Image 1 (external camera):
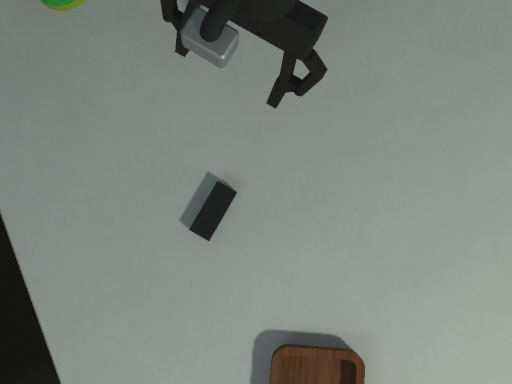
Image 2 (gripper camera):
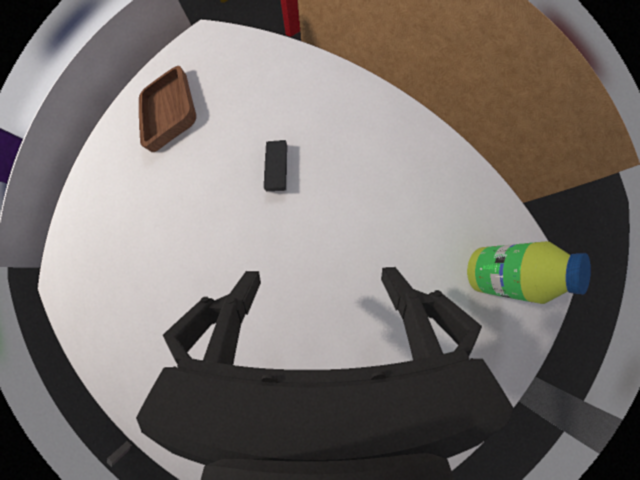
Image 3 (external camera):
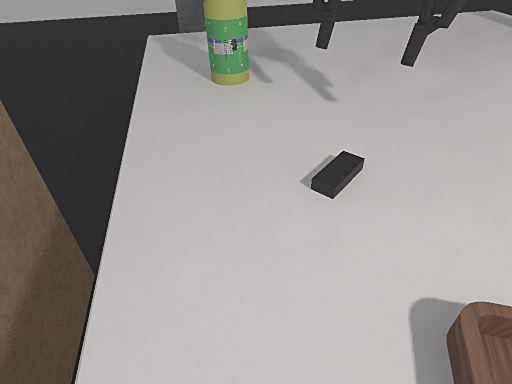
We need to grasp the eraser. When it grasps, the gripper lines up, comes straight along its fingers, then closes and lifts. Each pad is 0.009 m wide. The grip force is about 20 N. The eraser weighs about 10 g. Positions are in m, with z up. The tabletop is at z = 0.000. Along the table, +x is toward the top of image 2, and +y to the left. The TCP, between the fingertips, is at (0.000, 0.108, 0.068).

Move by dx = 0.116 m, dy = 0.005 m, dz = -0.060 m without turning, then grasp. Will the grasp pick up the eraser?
No.

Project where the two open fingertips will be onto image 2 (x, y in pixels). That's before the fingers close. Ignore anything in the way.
(276, 154) and (355, 152)
